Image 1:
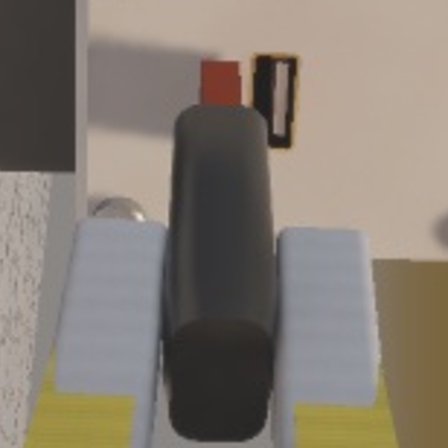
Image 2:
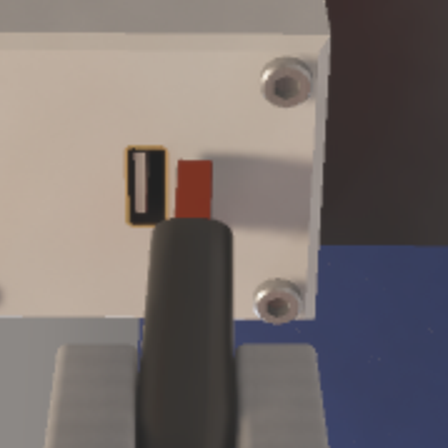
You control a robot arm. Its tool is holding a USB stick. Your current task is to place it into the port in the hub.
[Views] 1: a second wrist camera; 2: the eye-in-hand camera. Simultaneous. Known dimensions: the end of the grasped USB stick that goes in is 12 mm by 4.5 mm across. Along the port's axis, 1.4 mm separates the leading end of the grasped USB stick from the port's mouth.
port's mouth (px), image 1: (273,102)
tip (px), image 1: (218,106)
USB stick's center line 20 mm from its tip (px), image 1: (219,205)
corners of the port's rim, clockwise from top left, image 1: (254,55), (297,56), (291,149), (249,147)
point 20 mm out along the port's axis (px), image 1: (277,207)
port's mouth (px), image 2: (146,186)
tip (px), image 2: (194,194)
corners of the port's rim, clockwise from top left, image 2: (127,147), (164,148), (165,224), (128,224)
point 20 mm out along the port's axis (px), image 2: (138,296)
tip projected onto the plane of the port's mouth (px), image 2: (194,188)
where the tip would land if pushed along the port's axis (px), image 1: (218,99)
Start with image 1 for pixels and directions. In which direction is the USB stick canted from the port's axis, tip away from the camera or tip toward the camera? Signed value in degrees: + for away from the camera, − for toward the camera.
2
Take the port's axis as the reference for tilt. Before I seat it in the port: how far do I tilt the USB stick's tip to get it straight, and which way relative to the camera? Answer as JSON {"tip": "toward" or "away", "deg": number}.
{"tip": "toward", "deg": 2}
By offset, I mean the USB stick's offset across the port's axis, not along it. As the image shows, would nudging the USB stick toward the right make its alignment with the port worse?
No
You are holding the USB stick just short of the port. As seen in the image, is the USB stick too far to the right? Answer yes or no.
No
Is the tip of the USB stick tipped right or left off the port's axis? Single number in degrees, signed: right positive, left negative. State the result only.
-1
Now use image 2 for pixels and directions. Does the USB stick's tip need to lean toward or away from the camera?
It needs to lean away from the camera.
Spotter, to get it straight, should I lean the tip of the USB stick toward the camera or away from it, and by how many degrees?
Away from the camera, 2°
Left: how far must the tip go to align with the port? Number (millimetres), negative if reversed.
6.3
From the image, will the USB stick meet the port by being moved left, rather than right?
Yes
